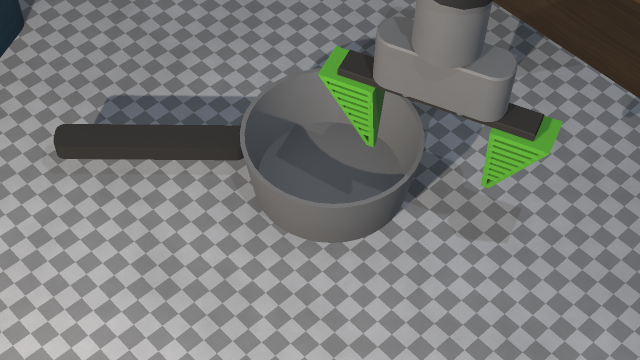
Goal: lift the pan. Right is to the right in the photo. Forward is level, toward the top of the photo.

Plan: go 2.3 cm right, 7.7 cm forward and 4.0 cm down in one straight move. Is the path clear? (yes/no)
yes
